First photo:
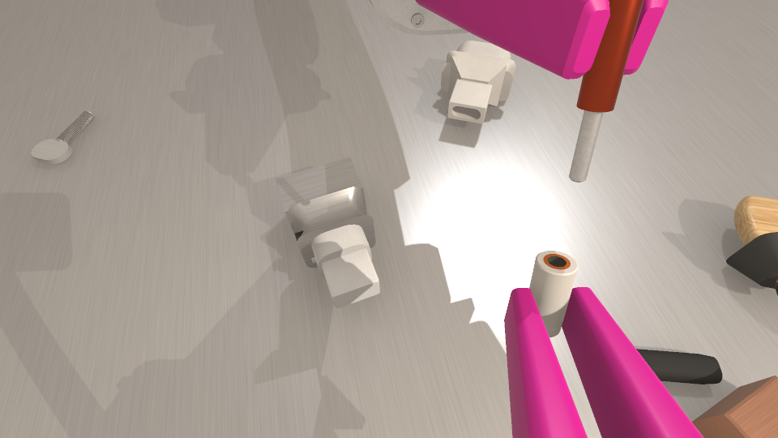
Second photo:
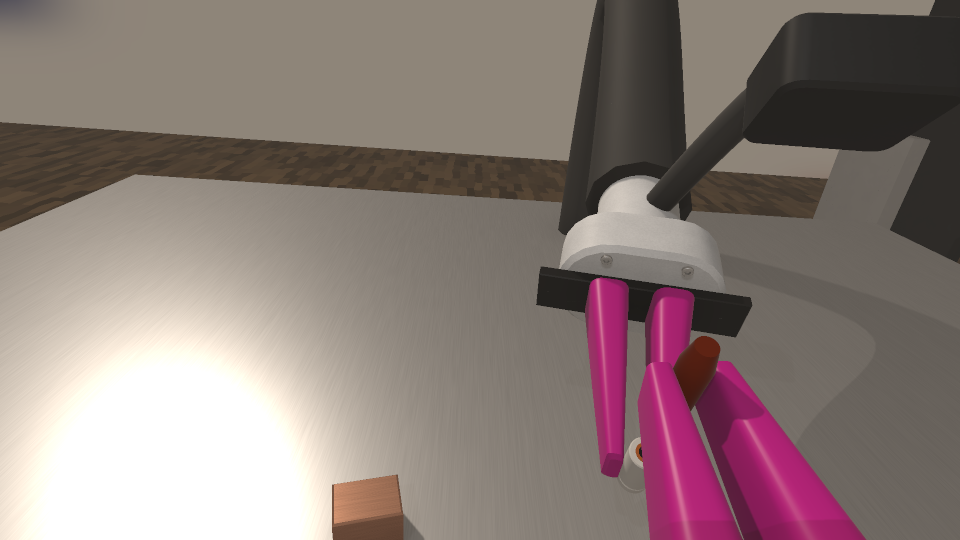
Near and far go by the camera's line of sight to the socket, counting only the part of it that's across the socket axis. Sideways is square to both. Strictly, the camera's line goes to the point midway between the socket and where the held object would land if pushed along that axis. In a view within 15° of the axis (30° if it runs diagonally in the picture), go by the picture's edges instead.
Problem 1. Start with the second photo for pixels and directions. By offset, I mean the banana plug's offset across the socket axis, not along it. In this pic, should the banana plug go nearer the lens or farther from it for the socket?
Farther

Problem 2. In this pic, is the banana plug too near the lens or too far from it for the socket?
Too near

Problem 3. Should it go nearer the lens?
No
